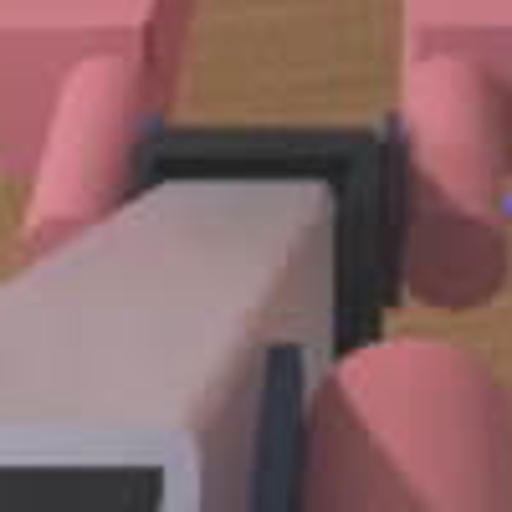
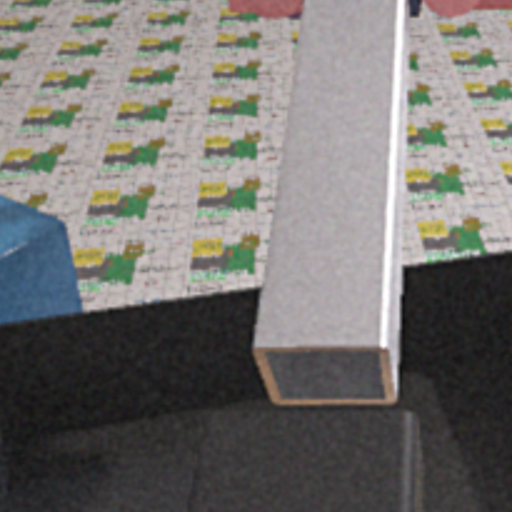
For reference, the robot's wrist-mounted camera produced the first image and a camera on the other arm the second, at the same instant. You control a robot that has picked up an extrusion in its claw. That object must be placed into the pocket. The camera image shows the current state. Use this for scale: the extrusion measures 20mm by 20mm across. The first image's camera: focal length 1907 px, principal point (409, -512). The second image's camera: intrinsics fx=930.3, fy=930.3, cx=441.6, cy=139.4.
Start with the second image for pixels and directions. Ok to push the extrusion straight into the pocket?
Yes. It's lined up and straight, so push it straight in.
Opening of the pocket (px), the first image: (252, 268)
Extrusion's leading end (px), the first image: (242, 279)
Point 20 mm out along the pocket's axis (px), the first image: (235, 293)
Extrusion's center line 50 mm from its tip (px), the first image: (188, 356)
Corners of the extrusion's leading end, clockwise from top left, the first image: (154, 182), (334, 182), (332, 377), (148, 378)
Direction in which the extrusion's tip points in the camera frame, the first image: [0.01, 0.27, 0.96]
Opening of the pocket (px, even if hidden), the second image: (321, 452)
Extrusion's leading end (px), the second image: (327, 376)
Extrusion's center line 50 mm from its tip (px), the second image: (349, 127)
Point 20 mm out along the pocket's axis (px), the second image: (332, 329)
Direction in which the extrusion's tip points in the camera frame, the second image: [0.00, 0.77, -0.64]
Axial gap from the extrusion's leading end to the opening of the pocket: 11.7 mm
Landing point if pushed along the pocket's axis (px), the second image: (321, 451)
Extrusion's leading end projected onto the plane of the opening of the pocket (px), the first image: (252, 265)

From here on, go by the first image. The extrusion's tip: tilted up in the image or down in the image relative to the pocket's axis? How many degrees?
0 deg

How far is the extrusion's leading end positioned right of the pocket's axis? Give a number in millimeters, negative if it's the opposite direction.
0.0
